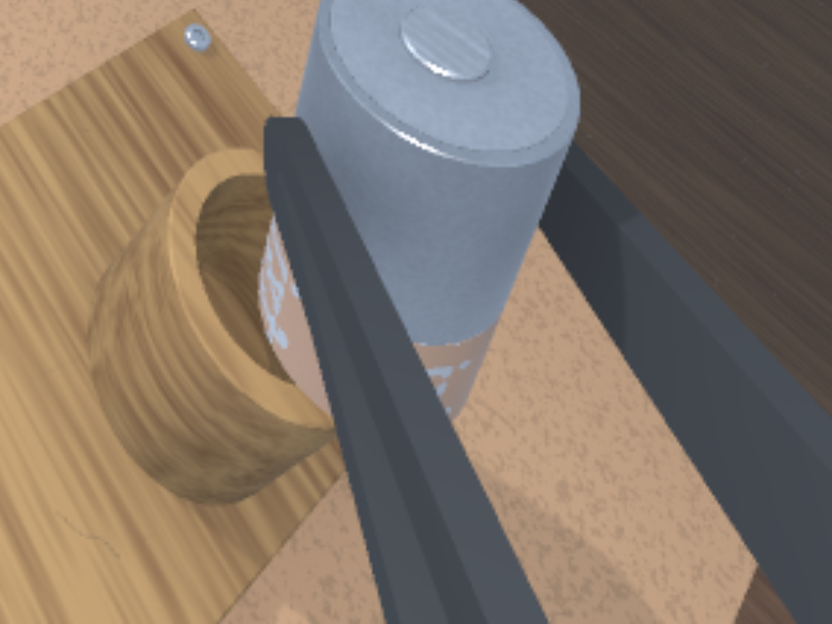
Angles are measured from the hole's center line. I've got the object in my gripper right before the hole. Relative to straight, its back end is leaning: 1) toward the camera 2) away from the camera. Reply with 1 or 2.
1
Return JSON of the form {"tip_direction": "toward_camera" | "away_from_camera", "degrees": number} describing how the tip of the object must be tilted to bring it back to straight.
{"tip_direction": "toward_camera", "degrees": 9}
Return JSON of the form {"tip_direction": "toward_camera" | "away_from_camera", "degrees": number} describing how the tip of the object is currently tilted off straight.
{"tip_direction": "away_from_camera", "degrees": 9}
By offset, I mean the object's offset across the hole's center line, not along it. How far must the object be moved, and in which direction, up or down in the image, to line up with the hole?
9.4 mm up
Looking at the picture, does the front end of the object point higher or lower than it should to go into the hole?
lower
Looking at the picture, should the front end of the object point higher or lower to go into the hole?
higher
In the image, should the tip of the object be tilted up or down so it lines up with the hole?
up
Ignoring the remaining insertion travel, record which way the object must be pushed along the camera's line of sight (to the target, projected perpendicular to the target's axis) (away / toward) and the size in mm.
Away, 3.3 mm
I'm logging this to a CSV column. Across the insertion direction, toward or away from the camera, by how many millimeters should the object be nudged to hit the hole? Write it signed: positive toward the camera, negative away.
-3.3
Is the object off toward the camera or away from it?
toward
